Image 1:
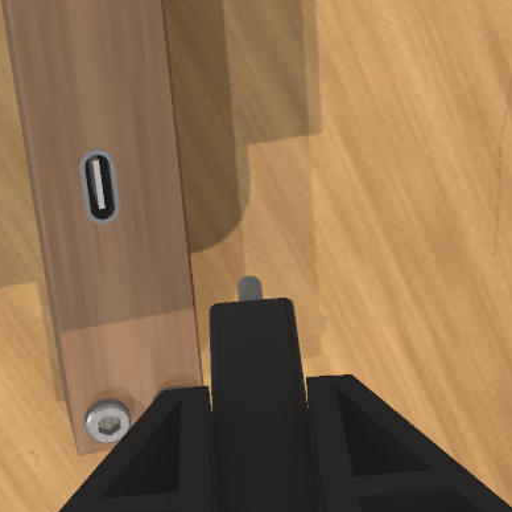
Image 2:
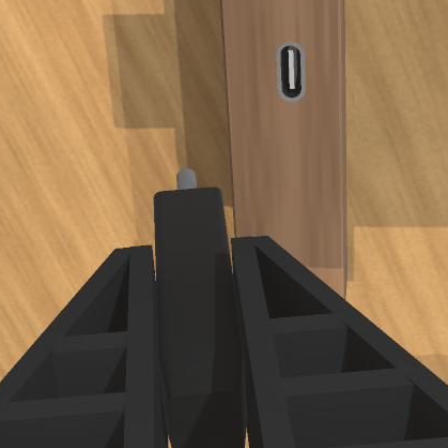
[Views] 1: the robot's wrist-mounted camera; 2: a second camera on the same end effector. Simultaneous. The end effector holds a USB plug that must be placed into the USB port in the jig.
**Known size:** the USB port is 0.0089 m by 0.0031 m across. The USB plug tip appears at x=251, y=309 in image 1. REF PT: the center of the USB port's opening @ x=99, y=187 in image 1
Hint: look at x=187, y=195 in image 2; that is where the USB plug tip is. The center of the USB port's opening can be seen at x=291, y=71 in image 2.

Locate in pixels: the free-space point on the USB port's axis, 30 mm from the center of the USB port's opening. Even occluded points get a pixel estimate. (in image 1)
x=140, y=294

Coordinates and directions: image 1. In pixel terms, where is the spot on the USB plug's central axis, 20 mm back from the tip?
x=260, y=413

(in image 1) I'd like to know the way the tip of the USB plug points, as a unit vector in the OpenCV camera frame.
[-0.06, -0.48, 0.88]

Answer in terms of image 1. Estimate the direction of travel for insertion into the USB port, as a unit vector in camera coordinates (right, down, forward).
[-0.26, -0.46, 0.85]

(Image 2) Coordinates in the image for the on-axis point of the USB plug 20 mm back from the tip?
x=194, y=280

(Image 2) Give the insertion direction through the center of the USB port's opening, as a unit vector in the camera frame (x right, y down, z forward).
[0.14, -0.48, 0.87]

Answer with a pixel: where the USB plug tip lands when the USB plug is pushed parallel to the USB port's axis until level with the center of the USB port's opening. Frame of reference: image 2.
x=225, y=75

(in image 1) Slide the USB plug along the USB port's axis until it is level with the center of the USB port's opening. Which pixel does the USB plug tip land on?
x=179, y=169

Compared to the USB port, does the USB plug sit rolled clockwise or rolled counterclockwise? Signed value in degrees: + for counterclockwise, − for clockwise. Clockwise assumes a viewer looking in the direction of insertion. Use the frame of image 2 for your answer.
0

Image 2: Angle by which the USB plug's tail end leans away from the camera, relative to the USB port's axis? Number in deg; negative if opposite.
-3

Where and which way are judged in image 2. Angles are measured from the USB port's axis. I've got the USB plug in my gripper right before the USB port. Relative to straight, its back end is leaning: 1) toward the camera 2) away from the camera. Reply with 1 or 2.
1

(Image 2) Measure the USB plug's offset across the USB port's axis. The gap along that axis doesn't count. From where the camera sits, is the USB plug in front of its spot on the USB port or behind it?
behind

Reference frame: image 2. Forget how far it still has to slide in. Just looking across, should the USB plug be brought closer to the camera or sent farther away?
closer

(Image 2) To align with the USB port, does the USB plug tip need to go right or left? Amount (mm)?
9.8 mm right

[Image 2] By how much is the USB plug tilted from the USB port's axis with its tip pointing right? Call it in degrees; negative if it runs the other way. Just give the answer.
-11

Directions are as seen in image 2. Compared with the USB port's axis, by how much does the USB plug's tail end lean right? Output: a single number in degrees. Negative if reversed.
11

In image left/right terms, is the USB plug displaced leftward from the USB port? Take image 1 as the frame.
No
